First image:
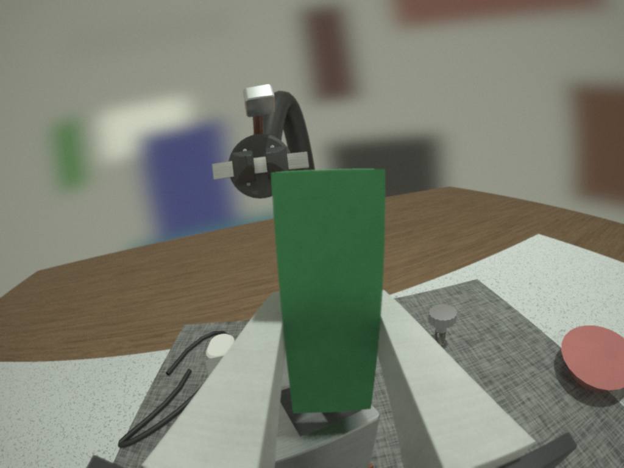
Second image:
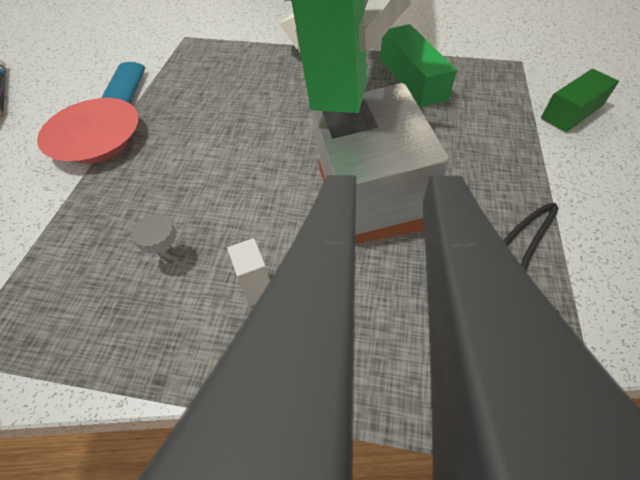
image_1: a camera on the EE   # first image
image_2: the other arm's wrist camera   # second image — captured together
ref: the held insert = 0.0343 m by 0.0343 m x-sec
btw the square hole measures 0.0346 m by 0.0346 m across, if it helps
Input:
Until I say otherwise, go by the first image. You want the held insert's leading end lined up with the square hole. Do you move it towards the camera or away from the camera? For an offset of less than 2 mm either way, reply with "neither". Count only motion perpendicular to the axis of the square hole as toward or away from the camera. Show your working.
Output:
The first image: tip at (330, 386), square hole at (316, 402)
The second image: tip at (339, 95), square hole at (349, 118)
Let g be the gap along the axis, d the offset away from the first image's camera, and s the offset to the right in the first image
s ≈ 7.2 mm
In the first image it looks 7.8 mm out along the axis: 0.65 g + 0.76 d - 0.03 s = 7.8
In the second image it looks 16.2 mm out along the axis: 0.78 g - 0.61 d + 0.15 s = 16.2
Solving: g = 16.6 mm, d = -3.6 mm
So: Away
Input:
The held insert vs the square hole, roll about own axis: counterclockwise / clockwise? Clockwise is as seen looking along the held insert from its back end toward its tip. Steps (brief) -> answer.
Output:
Across its tip, its midline runs from (294, 387) to (365, 383)
Matched to the square hole, that would run from (297, 397) to (359, 374)
So it's rolled about 26° clockwise
So: Clockwise
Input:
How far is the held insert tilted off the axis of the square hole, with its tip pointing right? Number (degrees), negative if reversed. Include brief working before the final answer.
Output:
Tip at (330, 386)
50 mm back along its center line: (329, 297)
If it were straight, that would be at (328, 298)
The difference has a component of 0.5 px right
At about 2.51 px/mm, that's 0.5 / 2.51 = 0.2 mm
Its back end leans asin(0.2 / 50) = 0° that way
So: 0
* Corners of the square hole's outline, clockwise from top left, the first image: (274, 392), (329, 373), (361, 410), (300, 436)
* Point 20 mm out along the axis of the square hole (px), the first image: (315, 376)
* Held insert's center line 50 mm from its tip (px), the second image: (332, 26)
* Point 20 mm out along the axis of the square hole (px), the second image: (347, 95)
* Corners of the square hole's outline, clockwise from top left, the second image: (321, 109), (365, 99), (378, 127), (332, 139)
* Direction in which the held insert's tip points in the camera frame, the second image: [0.12, 0.55, 0.83]
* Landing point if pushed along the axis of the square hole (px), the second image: (340, 114)
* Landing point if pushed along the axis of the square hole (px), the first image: (330, 406)
